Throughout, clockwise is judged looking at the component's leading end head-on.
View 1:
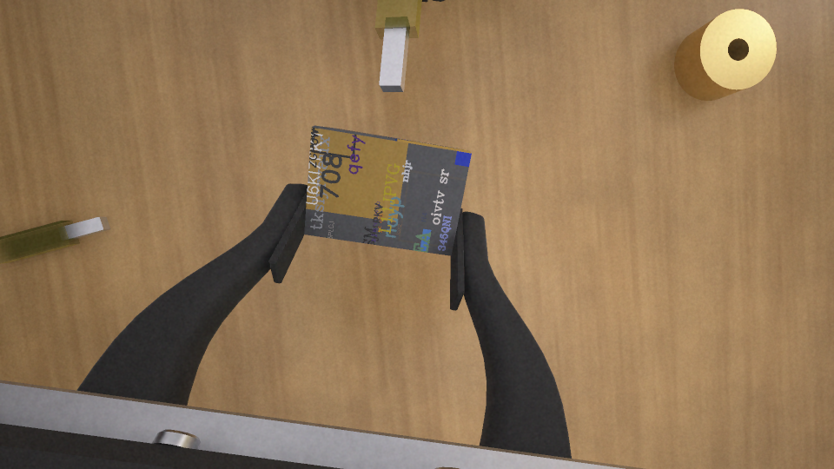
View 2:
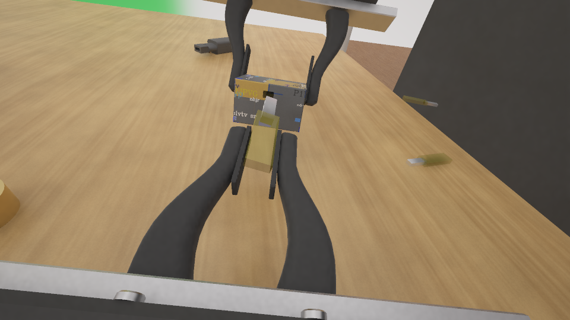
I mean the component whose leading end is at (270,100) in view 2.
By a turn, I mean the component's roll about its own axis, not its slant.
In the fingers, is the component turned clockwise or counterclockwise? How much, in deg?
Counterclockwise, 14°
